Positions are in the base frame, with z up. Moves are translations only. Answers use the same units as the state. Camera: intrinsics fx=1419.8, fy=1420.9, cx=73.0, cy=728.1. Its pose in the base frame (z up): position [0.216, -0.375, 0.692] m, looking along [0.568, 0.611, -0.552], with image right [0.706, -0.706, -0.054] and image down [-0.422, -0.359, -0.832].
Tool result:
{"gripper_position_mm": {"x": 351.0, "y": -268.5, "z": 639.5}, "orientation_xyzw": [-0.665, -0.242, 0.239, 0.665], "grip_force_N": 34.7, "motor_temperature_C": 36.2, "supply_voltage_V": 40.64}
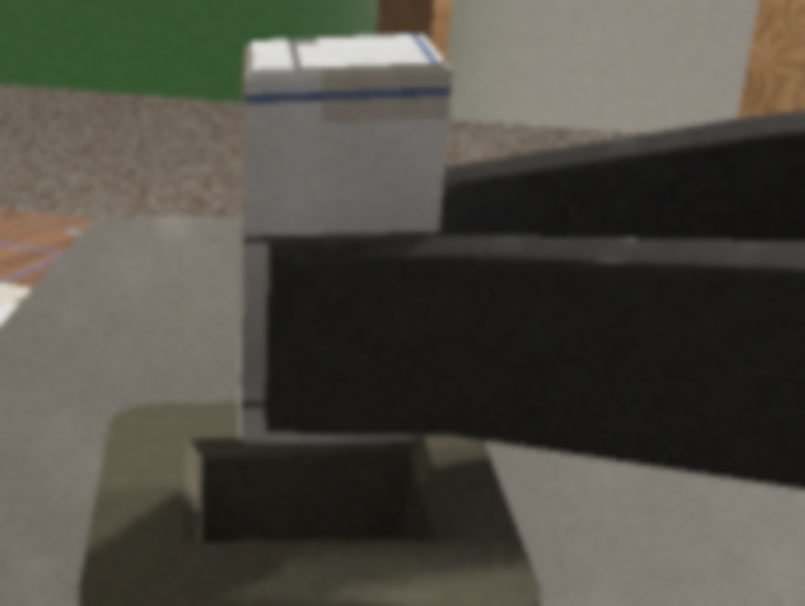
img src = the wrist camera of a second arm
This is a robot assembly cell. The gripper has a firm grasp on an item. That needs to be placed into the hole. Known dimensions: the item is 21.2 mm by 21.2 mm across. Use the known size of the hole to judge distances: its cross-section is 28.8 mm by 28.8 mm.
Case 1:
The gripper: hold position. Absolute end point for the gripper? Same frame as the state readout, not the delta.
{"x": 351.0, "y": -268.5, "z": 639.5}
